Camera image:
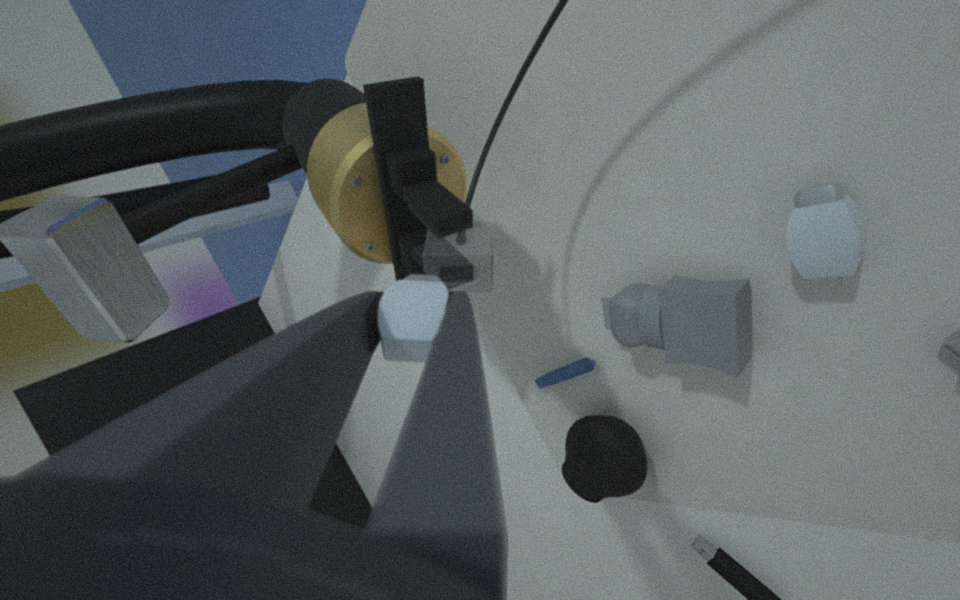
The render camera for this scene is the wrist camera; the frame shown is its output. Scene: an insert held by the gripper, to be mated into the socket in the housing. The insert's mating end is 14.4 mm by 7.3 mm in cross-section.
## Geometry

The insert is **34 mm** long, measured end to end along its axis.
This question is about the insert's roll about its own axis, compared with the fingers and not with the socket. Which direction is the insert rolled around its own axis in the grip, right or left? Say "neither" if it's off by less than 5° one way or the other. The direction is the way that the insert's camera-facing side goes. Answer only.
neither
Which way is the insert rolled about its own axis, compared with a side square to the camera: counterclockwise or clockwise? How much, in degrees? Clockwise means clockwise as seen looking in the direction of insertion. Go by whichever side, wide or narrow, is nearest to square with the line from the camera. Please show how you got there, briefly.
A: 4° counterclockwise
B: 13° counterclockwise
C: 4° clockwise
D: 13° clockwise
Across its tip, its midline runs from (407, 280) to (440, 282)
Square to the camera, that would run from (407, 277) to (440, 285)
So it's rolled about 13° counterclockwise
=> B
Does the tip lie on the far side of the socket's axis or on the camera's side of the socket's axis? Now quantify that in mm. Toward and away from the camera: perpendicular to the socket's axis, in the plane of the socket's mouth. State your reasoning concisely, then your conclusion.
Tip at (424, 281), socket at (458, 274)
Gap along the axis ≈ 11.2 mm
Pushed straight in, it lands at (427, 263)
Its miss has a component of 7.9 px towards the camera
Scale that way ≈ 2.1 px/mm
Offset = 7.9 / 2.1 = 3.8 mm
=> 3.8 mm to the camera's side
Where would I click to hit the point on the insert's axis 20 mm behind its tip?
(415, 318)
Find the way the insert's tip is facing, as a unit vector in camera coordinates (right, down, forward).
[0.03, -0.64, 0.77]
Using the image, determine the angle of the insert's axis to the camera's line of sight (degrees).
38
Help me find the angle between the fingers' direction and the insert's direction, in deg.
21
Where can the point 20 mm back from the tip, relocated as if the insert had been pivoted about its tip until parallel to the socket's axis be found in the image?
(417, 320)
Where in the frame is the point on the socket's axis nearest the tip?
(457, 293)
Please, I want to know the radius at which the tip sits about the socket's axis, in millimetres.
13.0
